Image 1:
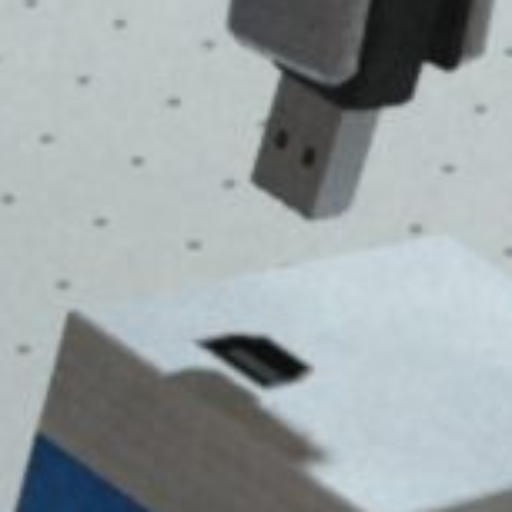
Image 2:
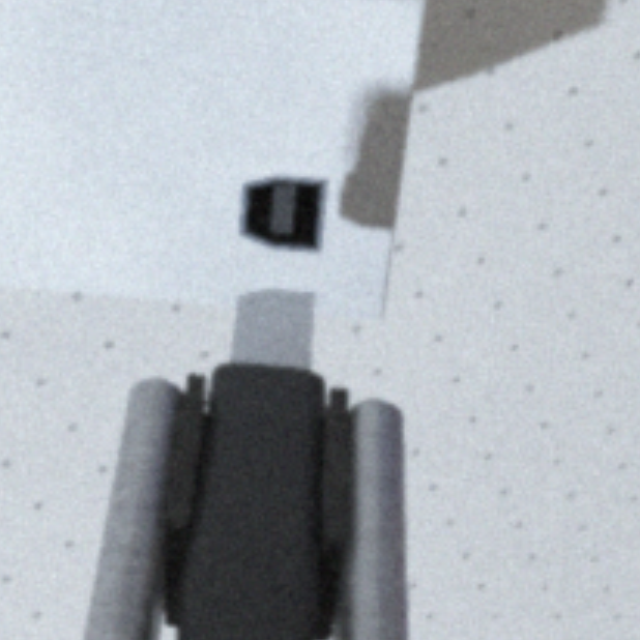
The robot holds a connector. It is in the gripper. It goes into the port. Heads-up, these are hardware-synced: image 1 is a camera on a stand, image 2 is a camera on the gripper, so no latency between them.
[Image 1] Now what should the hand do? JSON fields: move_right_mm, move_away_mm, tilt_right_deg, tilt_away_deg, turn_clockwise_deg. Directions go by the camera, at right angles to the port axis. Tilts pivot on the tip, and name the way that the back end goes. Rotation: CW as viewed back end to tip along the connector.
{"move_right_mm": 0.1, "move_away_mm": 0.0, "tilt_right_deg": 0, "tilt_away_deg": 0, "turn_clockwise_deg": 0}
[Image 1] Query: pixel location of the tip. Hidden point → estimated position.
(304, 198)
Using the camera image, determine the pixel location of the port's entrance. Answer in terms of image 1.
(258, 358)
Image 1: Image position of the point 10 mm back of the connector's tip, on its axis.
(333, 102)
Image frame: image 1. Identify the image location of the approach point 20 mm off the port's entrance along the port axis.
(313, 172)
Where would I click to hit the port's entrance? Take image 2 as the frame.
(282, 213)
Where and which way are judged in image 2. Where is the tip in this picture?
(274, 319)
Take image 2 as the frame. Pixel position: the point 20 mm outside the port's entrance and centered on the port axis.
(272, 338)
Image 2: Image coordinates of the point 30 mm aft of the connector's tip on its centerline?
(251, 578)
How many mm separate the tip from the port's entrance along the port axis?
17.2 mm
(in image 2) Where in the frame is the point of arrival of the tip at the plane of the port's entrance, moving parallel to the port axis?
(283, 213)
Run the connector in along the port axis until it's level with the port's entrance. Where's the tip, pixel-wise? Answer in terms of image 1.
(257, 358)
